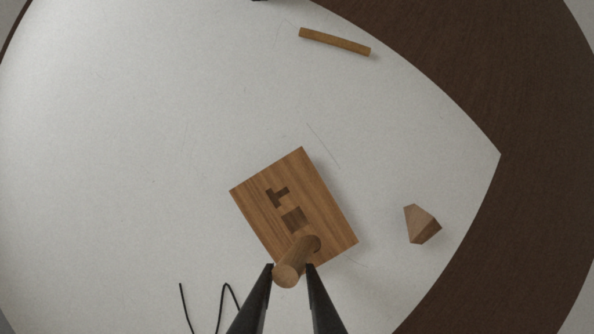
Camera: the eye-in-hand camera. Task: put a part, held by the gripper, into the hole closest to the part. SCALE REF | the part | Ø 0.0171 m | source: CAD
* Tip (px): (304, 246)
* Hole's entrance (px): (310, 244)
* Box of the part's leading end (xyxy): [294, 236, 315, 255]
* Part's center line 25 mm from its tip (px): (296, 258)
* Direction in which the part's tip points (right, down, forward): [0.27, -0.01, 0.96]
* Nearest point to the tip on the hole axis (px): (311, 245)
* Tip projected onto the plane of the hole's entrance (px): (304, 244)
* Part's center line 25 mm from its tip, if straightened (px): (306, 258)

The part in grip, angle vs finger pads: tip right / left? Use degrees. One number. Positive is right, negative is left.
16

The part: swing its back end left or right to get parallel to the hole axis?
Right

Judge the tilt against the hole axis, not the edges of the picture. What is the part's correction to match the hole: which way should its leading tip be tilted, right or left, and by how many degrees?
Left, 16 degrees

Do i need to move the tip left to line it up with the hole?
No
